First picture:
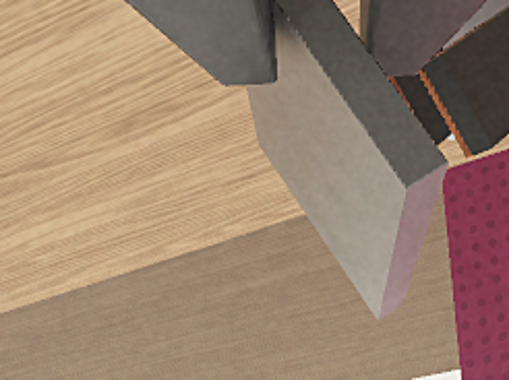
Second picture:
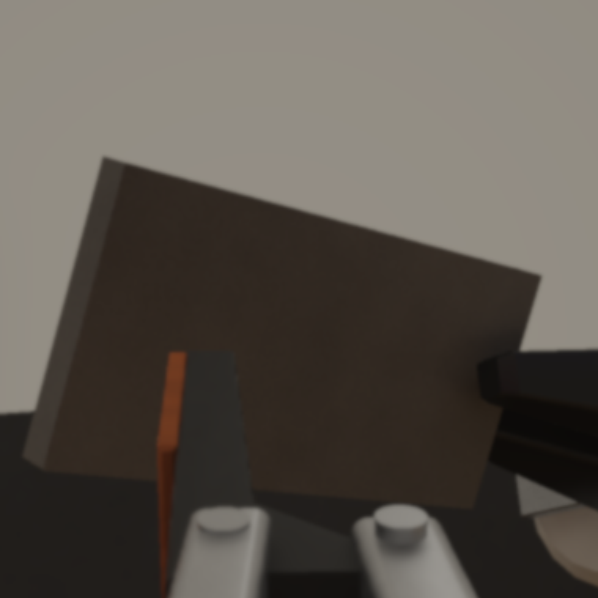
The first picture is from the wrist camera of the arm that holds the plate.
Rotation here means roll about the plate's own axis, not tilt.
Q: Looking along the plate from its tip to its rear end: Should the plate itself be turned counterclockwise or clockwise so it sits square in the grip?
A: Counterclockwise
